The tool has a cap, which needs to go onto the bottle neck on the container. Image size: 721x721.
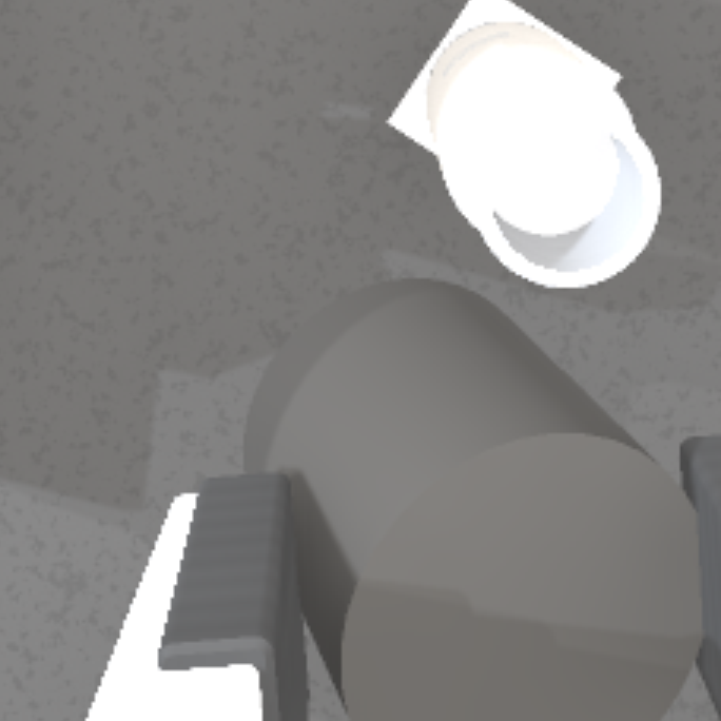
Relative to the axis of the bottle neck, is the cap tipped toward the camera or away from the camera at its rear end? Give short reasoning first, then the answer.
Leading end at x=395, y=428
30 mm back along its center line: x=525, y=613
If it were straight, that would be at x=408, y=589
The difference has a component of 68.9 px away from the camera
At about 12.99 px/mm, that's 68.9 / 12.99 = 5.3 mm
Its rear end leans asin(5.3 / 30) = 10° that way, so its leading end points toward the camera
=> Away

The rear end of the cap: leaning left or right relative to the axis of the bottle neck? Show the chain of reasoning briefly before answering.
Leading end at x=395, y=428
30 mm back along its center line: x=525, y=613
If it were straight, that would be at x=408, y=589
The difference has a component of 102.2 px right
At about 13.24 px/mm, that's 102.2 / 13.24 = 7.7 mm
Its rear end leans asin(7.7 / 30) = 15° that way, so its leading end points left
=> Right

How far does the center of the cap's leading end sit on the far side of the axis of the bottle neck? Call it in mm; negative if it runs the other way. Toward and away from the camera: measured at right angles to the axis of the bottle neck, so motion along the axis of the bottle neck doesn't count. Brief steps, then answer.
Leading end at x=395, y=428, bottle neck at x=567, y=196
Gap along the axis ≈ 45.1 mm
Pushed straight on, it lands at x=384, y=287
Its miss has a component of 29.9 px away from the camera
Scale that way ≈ 7.7 px/mm
Offset = 29.9 / 7.7 = 3.9 mm
=> 3.9
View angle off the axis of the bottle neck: 16°
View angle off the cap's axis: 33°
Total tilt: 18°
